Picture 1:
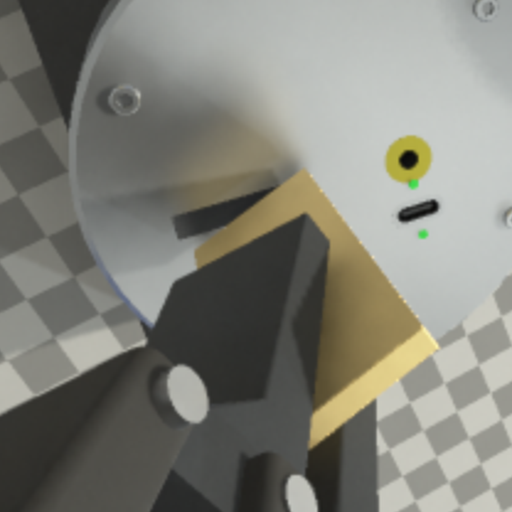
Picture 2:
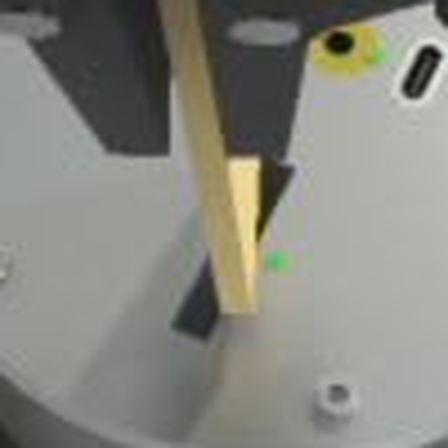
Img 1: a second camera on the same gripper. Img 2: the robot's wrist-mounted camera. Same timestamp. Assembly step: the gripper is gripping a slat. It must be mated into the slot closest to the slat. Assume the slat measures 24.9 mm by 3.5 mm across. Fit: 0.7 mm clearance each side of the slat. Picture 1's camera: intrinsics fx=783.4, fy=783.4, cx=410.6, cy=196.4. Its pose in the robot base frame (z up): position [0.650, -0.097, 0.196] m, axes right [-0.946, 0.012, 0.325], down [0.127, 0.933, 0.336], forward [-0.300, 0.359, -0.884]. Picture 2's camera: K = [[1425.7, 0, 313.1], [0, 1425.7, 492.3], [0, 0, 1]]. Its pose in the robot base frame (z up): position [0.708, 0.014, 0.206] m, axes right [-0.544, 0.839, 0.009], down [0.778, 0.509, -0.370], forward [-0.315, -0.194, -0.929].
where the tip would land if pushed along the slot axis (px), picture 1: [252, 208]
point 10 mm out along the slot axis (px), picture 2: [230, 199]
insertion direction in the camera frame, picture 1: [-0.33, -0.34, 0.88]
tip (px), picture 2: [241, 222]
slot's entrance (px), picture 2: [234, 246]
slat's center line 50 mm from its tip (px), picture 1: [308, 339]
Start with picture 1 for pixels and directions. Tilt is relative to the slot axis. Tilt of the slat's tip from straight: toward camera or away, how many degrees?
Away, 3°
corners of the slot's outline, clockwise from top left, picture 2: [260, 155], [296, 168], [207, 342], [169, 327]
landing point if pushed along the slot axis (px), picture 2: [242, 239]
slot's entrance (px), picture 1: [245, 208]
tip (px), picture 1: [255, 215]
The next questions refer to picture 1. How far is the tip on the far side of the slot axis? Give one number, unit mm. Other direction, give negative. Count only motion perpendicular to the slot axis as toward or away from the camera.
0.6
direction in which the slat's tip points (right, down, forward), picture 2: [0.04, 0.39, 0.92]
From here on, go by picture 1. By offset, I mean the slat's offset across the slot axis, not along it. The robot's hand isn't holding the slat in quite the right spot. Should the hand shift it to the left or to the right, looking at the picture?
It should shift it to the left.
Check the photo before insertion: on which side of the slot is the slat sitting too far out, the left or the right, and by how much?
The right, 1.2 mm
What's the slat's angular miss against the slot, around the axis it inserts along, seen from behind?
22 degrees counterclockwise
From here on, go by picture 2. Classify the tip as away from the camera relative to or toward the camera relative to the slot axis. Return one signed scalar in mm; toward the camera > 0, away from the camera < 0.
-0.9
